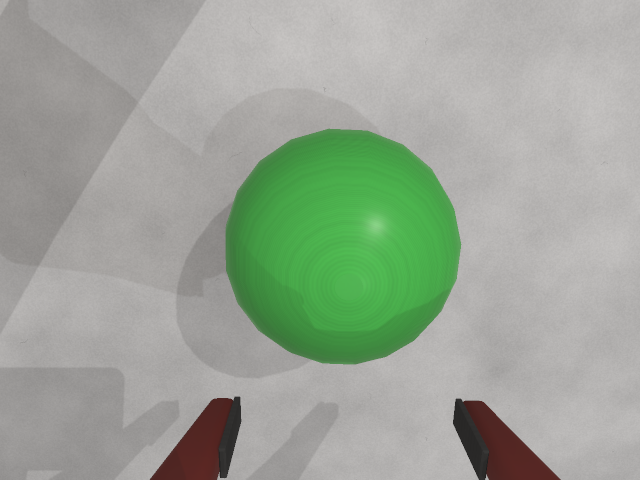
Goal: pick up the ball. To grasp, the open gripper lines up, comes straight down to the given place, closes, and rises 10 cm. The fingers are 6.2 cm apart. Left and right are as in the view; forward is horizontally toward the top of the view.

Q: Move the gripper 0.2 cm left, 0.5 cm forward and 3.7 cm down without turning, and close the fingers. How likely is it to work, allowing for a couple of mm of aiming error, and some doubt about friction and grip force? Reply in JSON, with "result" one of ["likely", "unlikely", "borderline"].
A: {"result": "unlikely"}

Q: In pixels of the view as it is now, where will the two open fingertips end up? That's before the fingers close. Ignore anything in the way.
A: (251, 332) and (417, 334)

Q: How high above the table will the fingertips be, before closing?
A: 2.4 cm
